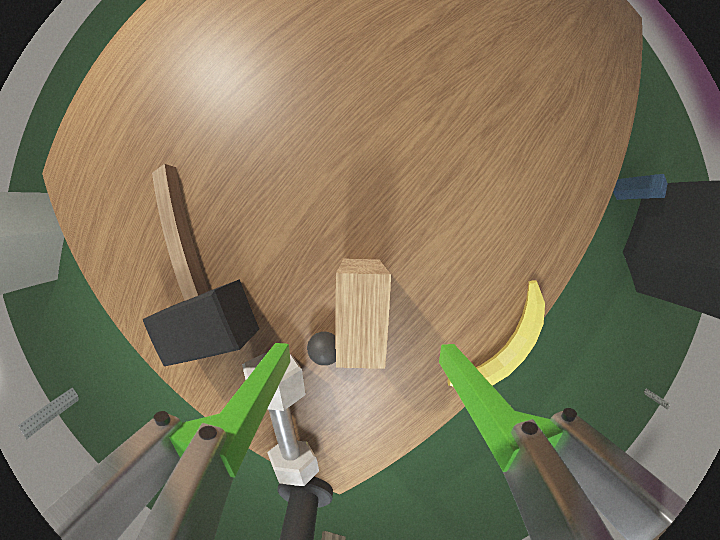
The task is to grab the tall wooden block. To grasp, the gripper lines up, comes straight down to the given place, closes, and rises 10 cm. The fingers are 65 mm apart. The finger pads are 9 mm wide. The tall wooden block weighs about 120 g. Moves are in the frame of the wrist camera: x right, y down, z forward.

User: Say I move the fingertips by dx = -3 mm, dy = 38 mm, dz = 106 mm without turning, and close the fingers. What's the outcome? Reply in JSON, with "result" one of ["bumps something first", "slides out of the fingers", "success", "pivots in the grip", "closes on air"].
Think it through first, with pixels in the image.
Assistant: Open fingertips: [321, 354] and [396, 355]
Their height above the table: 45 mm
Way in: clear.
Between the pads: nothing. They close 7 mm to the side of it.
Answer: {"result": "closes on air"}
